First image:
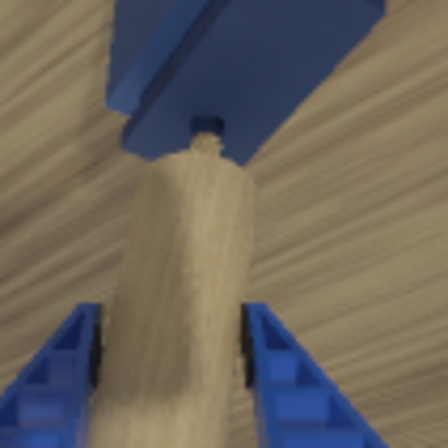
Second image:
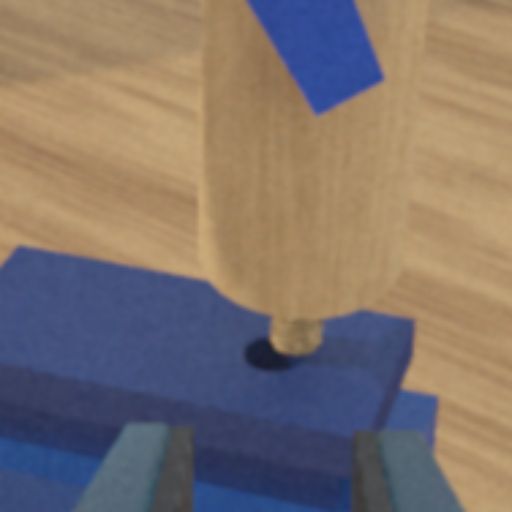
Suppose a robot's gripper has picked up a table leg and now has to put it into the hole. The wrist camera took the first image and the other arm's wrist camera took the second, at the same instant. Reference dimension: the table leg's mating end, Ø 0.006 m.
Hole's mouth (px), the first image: (207, 127)
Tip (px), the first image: (206, 143)
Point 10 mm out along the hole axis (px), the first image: (206, 165)
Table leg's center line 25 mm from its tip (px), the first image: (189, 244)
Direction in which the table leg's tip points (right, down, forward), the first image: [0.16, -0.81, 0.56]
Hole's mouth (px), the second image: (272, 353)
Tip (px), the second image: (296, 339)
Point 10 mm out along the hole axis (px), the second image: (273, 282)
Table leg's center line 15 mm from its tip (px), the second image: (301, 238)
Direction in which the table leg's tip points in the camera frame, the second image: [-0.03, 0.79, 0.61]
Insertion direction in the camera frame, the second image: [-0.01, 0.86, 0.52]
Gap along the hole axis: 1.7 mm
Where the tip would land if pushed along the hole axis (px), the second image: (296, 350)
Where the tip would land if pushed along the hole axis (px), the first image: (206, 137)
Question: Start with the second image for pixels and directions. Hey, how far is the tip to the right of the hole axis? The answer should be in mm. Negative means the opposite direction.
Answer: 2.7
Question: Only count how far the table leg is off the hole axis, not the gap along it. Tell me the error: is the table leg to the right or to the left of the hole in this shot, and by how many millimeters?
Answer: To the right, 2.7 millimeters
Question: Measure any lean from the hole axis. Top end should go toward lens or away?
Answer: away
